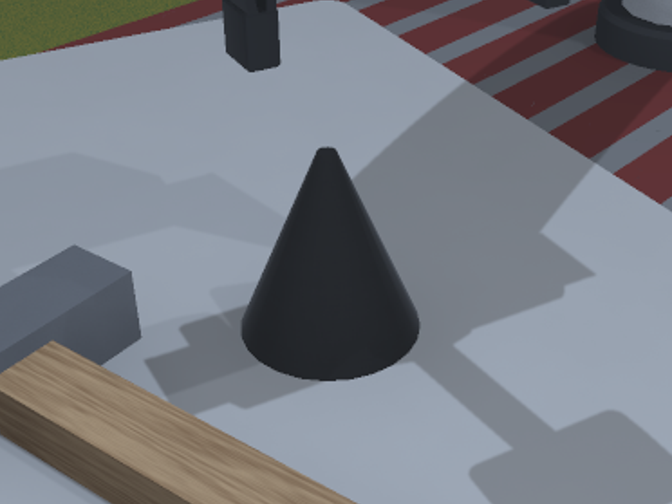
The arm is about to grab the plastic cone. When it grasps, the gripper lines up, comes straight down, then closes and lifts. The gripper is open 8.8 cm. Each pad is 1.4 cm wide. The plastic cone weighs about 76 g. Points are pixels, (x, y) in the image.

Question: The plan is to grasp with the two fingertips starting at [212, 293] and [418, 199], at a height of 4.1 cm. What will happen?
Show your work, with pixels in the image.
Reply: Way in: clear.
The fingers overlap it by 2.9 cm from their tips.
Width at the pads: 2.9 cm
Once gripped, the pads press on it about 25° from head-on.
Weight: about 76 g
Center of mass: [329, 279], 0.6 cm horizontally from the middle of where it's gripped
The pads can hold that.
Answer: It's held firmly, and lifts cleanly.
